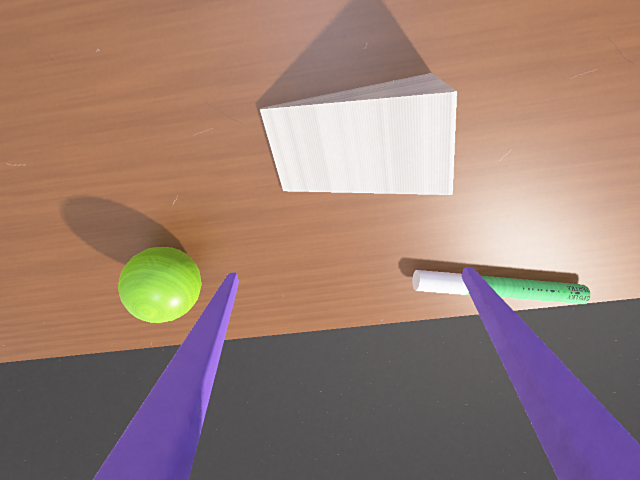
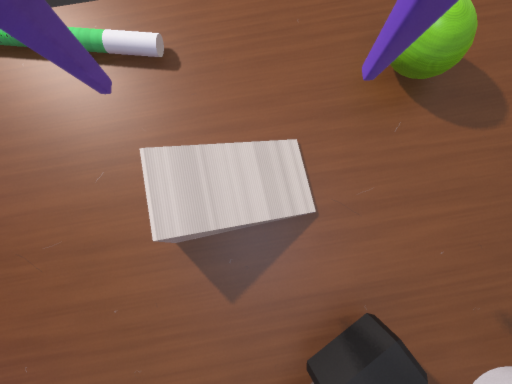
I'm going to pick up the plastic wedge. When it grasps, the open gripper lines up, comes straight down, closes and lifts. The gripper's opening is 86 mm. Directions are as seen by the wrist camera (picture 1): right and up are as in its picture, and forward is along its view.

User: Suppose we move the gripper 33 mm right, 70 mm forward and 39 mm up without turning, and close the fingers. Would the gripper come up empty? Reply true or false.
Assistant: true

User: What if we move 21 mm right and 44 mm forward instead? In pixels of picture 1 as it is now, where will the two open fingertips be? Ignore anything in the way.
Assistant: [300, 268] and [468, 264]

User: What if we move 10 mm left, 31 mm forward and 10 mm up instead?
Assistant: [233, 248] and [414, 244]
